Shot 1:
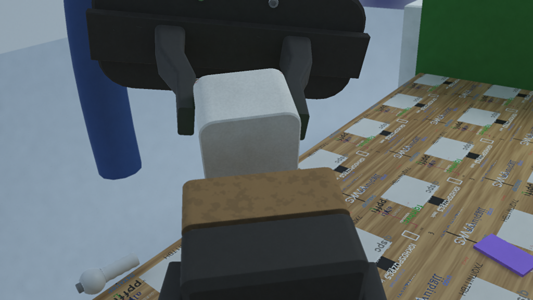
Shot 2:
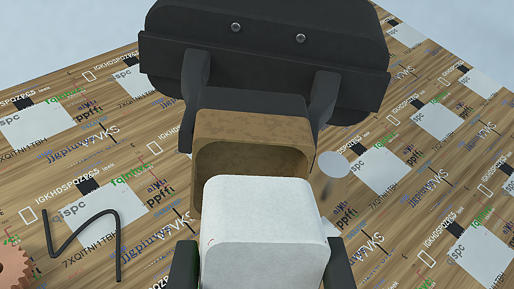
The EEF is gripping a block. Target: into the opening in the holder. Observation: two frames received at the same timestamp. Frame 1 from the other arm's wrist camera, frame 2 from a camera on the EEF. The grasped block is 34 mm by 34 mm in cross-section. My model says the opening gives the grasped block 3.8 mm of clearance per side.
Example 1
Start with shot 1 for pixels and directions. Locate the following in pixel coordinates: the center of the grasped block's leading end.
(251, 155)
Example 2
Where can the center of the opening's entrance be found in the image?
(260, 224)
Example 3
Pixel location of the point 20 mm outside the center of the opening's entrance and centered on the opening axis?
(253, 181)
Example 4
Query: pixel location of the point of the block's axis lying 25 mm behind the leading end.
(241, 110)
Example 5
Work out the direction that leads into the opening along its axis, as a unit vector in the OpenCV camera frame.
[0.13, 0.62, -0.77]
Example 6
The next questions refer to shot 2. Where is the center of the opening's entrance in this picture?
(248, 185)
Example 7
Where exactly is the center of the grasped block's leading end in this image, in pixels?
(253, 215)
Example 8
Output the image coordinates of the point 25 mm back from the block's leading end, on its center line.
(261, 278)
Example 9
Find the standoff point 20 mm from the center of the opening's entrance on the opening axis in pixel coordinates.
(250, 226)
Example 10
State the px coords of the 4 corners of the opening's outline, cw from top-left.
(196, 138), (313, 148), (292, 223), (192, 218)
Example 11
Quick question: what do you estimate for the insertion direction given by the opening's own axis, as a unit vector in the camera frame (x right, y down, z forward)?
[-0.03, -0.63, 0.77]
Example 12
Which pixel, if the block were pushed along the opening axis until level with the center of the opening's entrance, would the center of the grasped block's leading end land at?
(251, 167)
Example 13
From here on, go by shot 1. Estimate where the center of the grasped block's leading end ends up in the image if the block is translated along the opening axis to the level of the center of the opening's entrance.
(260, 203)
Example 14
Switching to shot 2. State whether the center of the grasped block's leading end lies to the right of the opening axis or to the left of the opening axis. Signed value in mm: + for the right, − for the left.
+1.4
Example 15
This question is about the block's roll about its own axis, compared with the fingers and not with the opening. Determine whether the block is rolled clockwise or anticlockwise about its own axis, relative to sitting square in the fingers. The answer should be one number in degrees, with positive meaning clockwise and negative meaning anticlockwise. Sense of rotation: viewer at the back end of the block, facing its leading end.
+9
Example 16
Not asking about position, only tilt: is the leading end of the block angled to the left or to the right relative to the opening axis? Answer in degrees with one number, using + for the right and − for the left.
-4
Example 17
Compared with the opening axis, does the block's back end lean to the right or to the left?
right
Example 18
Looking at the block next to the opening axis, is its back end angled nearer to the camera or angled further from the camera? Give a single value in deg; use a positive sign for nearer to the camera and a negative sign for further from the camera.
+4
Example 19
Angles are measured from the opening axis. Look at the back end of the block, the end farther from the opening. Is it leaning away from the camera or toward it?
Toward it
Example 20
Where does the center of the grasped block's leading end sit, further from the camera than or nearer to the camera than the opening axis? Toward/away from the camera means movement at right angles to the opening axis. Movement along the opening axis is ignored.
nearer
